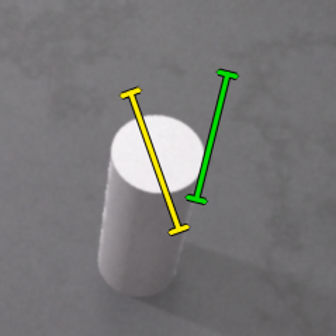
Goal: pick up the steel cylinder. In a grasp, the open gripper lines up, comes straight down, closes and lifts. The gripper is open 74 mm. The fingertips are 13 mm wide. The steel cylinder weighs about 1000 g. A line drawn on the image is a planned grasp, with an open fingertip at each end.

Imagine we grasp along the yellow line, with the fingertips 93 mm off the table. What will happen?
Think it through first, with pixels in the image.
Open fingertips: (130, 92) and (178, 229)
Way in: clear.
The fingers overlap it by 7 mm from their tips.
Width at the pads: 39 mm
Once gripped, the pads press on it head-on.
Weight: about 1000 g
Center of mass: (146, 211), 1 mm horizontally from the middle of where it's gripped
The pads can hold that.
Answer: It's held firmly, and lifts cleanly.
